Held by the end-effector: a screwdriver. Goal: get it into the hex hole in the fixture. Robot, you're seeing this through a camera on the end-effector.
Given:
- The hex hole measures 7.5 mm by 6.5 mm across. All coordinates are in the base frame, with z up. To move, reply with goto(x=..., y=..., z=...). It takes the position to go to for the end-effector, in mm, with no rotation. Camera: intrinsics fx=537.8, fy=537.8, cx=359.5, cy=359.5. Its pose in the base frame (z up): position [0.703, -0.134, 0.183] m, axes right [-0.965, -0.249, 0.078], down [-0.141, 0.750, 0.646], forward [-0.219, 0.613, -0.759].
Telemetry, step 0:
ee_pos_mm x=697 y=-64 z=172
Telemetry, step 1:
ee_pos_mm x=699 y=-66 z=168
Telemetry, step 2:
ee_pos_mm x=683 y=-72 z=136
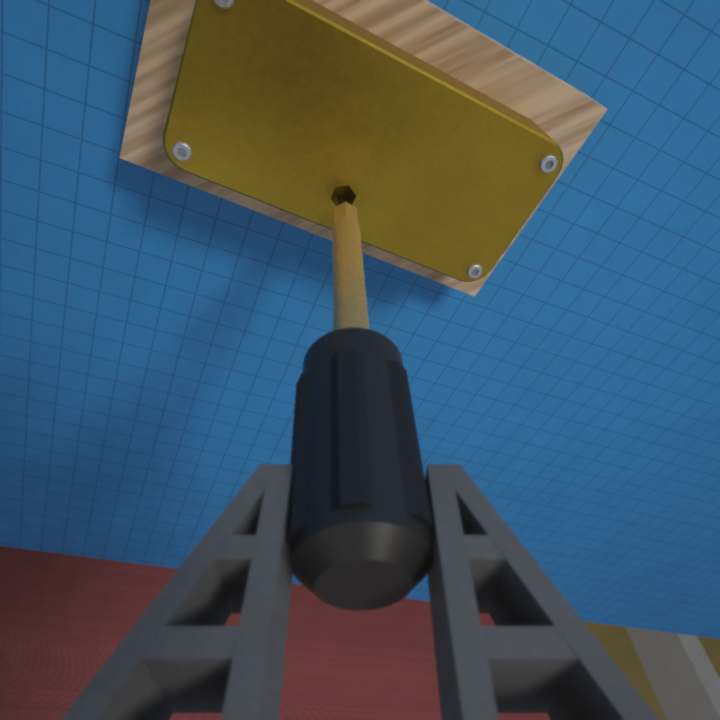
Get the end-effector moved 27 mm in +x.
goto(x=710, y=-72, z=136)
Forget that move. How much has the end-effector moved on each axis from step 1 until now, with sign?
x=-16 y=-6 z=-32
